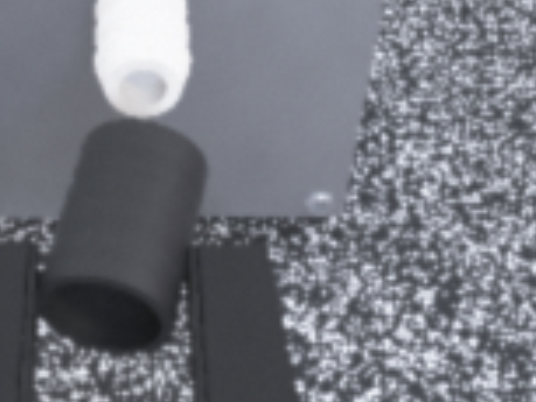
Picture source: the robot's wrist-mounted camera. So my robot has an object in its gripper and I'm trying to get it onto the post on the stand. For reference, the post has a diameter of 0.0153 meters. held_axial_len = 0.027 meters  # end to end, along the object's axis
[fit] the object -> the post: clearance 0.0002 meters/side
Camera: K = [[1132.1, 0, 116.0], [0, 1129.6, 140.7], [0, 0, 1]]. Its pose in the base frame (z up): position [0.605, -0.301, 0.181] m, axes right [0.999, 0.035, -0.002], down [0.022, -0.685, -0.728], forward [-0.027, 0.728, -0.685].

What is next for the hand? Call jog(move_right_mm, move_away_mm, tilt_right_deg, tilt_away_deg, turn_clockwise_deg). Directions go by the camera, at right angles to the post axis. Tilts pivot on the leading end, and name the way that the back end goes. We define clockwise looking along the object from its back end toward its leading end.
jog(0.0, 0.1, 13, -6, 0)
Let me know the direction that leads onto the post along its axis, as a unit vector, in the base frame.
[-0.03, 1.00, 0.00]
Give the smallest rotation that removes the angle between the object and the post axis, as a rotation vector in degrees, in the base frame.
[-7, 0, 13]
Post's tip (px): [143, 88]
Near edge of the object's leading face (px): [141, 118]
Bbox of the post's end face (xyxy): [105, 58, 181, 116]
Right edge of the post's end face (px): [181, 87]
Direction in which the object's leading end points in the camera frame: [0.22, -0.75, 0.62]
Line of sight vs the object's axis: 52 degrees
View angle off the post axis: 41 degrees
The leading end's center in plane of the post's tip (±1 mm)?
No
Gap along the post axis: 16 mm
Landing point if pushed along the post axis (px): [142, 87]
